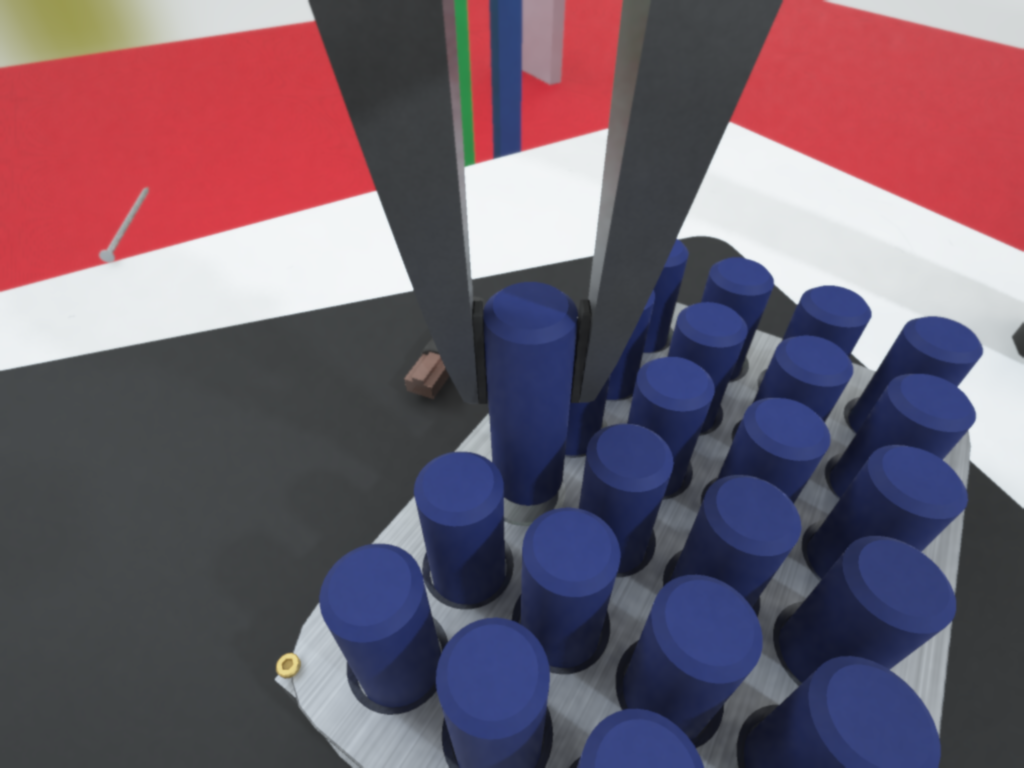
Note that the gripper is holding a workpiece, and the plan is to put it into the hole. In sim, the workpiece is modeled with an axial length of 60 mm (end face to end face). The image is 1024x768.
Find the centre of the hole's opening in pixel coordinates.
[524, 489]

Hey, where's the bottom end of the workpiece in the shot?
[527, 479]

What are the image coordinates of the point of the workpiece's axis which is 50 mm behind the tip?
[529, 343]

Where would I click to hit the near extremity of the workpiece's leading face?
[527, 503]

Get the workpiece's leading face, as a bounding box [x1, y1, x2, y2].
[500, 457, 555, 503]

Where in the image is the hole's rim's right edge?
[559, 490]

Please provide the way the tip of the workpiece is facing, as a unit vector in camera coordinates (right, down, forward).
[0.02, 0.69, 0.72]

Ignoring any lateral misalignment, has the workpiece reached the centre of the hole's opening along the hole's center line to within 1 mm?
No

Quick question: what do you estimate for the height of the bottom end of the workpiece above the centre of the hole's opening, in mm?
6.1 mm

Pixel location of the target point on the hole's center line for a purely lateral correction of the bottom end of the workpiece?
[524, 476]

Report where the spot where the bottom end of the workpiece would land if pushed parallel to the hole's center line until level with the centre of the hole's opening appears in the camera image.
[527, 492]

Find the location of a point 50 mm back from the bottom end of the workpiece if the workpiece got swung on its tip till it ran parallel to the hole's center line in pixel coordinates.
[531, 340]

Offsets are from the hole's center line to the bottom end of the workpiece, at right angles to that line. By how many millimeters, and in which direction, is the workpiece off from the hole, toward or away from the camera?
0.9 mm toward the camera

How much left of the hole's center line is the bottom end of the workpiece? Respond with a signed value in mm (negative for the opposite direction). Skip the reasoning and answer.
-1.0

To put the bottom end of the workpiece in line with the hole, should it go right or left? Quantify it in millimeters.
Left, 1.0 mm

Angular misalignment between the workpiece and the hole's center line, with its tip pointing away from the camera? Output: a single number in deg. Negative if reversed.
1
